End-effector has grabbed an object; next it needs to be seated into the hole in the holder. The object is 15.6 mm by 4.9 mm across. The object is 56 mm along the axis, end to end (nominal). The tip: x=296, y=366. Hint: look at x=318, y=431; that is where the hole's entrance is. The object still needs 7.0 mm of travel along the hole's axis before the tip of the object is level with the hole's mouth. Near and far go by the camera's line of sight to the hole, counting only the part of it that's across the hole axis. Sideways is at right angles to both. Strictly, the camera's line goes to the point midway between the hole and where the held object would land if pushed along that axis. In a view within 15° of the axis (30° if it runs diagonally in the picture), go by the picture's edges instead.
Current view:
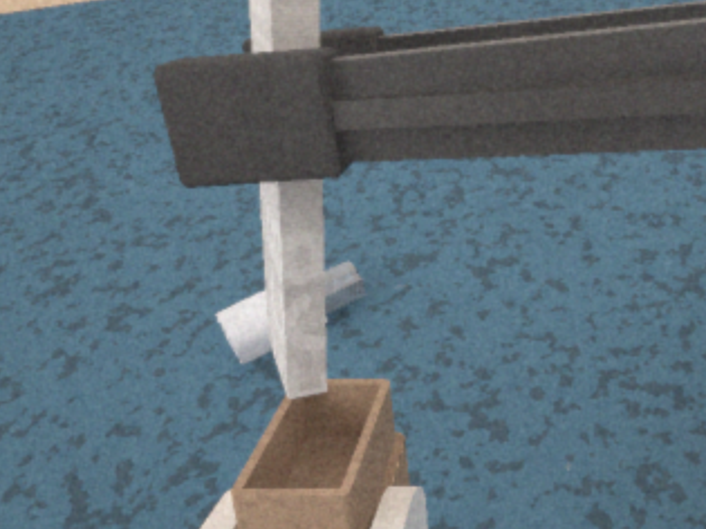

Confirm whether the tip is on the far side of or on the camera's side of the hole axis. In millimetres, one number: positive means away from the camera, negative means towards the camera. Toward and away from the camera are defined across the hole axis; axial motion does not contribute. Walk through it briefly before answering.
Tip at x=296, y=366, hole at x=318, y=431
Gap along the axis ≈ 7.0 mm
Pushed straight in, it lands at x=302, y=408
Its miss has a component of 25.6 px away from the camera
Scale that way ≈ 4.07 px/mm
Offset = 25.6 / 4.07 = 6.3 mm
=> +6.3
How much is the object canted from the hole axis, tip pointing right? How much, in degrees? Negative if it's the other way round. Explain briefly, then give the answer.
Tip at x=296, y=366
30 mm back along its center line: x=288, y=165
If it were straight, that would be at x=265, y=160
The difference has a component of 21.8 px right
At about 8.5 px/mm, that's 21.8 / 8.5 = 2.6 mm
Its tail end leans asin(2.6 / 30) = 5° that way, so its tip points left
=> -5
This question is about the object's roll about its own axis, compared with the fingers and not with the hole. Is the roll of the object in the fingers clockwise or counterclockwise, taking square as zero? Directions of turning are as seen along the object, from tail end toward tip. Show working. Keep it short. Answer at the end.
Across its tip, its midline runs from x=282, y=368 to x=310, y=363
Square in the fingers, that would run from x=282, y=365 to x=309, y=367
So it's rolled about 29° counterclockwise
=> counterclockwise
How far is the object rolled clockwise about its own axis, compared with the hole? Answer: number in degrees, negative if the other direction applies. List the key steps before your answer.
Across its tip, its midline runs from x=282, y=368 to x=310, y=363
Matched to the hole, that would run from x=282, y=365 to x=309, y=367
So it's rolled about 28° counterclockwise
=> -28
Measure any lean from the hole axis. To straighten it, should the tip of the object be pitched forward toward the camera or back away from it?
The tip should be pitched forward toward the camera.
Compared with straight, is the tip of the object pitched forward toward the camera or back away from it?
The tip is pitched back away from the camera.
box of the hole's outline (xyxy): [242, 384, 381, 488]
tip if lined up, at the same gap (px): x=312, y=387
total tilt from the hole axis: 7°
